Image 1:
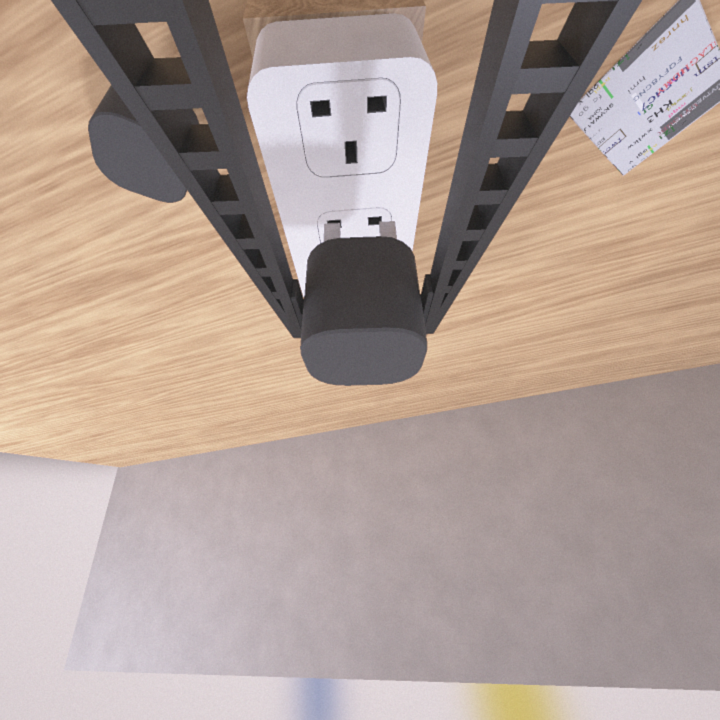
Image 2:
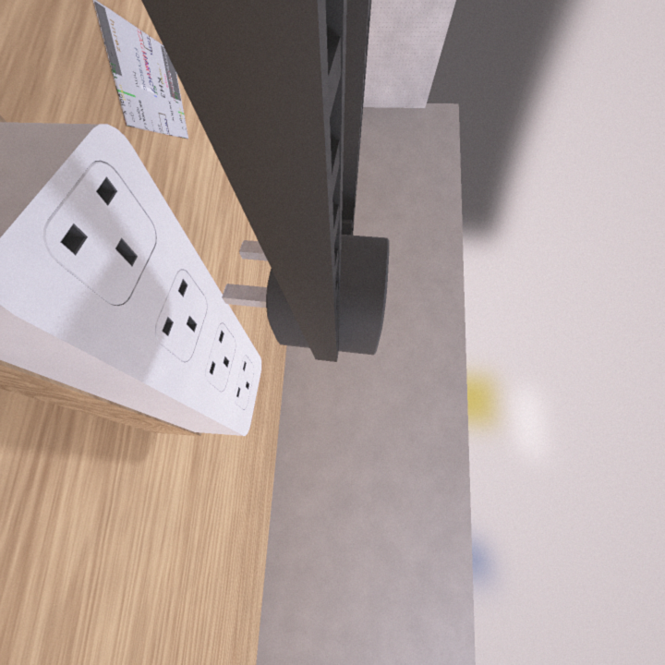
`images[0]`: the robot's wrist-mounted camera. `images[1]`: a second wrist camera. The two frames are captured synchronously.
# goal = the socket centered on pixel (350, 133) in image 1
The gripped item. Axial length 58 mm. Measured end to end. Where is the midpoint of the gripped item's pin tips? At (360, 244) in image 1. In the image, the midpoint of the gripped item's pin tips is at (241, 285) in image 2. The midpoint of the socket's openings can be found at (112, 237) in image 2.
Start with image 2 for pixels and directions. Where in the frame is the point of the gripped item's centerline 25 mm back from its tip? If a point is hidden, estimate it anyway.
(300, 291)
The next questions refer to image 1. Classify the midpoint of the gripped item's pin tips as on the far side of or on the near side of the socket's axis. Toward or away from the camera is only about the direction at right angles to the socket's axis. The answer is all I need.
far side
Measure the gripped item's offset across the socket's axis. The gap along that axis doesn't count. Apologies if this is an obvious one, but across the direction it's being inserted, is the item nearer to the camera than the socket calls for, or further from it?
further
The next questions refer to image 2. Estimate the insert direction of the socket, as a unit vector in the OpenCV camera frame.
[-1.00, -0.05, 0.05]
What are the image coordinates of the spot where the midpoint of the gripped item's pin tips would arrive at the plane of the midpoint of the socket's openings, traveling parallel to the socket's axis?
(154, 281)
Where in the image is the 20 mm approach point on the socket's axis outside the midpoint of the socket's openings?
(169, 239)
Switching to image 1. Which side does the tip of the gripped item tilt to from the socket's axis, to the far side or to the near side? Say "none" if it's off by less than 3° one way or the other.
none
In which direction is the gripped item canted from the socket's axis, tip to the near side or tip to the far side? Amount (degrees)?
1° to the far side
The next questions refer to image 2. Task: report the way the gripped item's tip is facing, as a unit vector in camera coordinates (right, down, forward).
[-0.99, -0.10, 0.09]
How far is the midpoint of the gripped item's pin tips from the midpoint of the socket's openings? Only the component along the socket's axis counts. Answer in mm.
38 mm
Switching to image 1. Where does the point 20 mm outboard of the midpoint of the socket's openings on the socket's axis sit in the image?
(353, 161)
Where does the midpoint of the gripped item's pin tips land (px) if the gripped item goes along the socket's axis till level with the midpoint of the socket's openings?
(353, 190)
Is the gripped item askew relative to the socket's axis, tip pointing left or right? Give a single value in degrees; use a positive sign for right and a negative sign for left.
3
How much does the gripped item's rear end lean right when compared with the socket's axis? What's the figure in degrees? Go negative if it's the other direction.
-3
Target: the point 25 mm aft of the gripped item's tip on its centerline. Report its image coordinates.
(361, 289)
